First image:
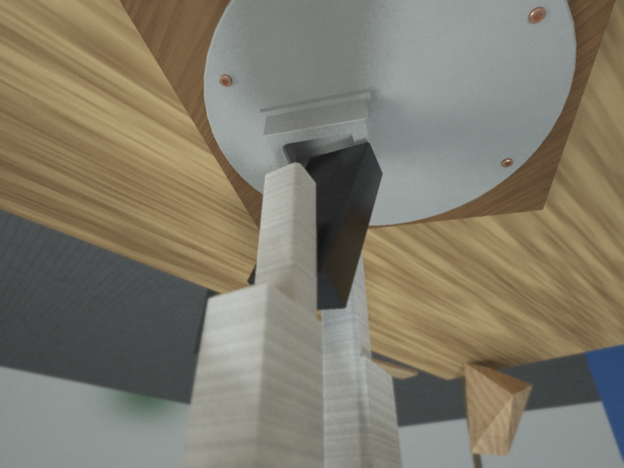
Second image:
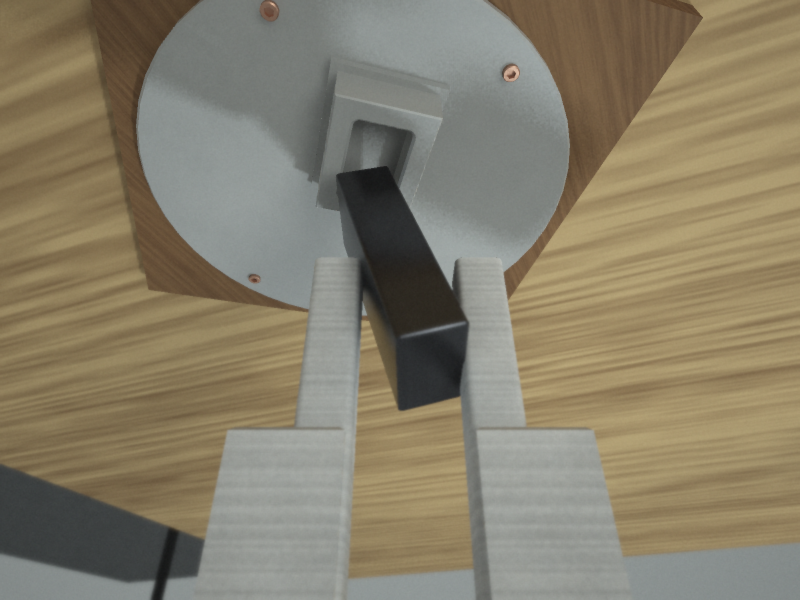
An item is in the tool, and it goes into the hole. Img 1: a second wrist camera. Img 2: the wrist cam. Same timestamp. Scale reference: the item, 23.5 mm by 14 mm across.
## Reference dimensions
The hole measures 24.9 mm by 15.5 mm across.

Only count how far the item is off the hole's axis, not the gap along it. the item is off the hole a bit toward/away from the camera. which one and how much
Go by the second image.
away, 8.6 mm

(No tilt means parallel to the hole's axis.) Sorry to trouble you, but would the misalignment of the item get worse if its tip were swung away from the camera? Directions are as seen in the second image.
Yes

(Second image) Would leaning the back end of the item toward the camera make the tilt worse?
Yes

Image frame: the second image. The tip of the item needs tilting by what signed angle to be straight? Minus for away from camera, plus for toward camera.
+9°

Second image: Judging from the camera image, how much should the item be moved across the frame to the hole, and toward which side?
2.0 mm toward the right

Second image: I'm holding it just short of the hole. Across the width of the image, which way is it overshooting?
To the left.

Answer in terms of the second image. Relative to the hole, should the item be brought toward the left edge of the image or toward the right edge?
It should be brought toward the right edge.

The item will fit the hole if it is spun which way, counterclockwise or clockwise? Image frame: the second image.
clockwise

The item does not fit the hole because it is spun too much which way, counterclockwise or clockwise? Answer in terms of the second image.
counterclockwise

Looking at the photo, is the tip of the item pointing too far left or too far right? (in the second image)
It's pointing too far left.

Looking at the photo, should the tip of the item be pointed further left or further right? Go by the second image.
It should be pointed further right.
